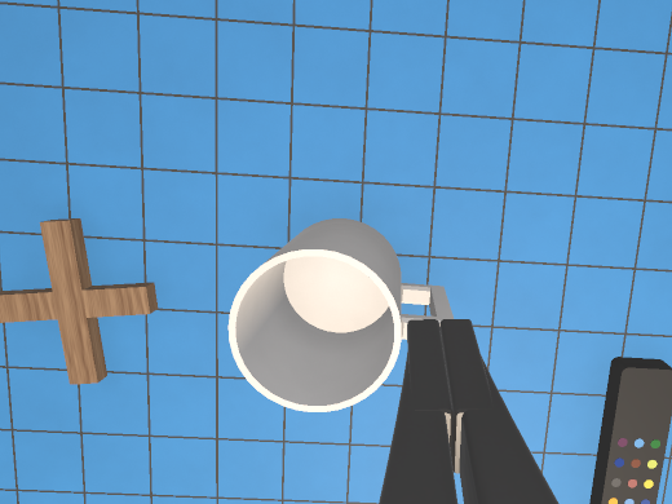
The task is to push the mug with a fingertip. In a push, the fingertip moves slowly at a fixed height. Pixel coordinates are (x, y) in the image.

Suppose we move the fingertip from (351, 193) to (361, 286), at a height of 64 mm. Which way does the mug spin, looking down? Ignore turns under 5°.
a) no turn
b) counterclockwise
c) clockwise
c
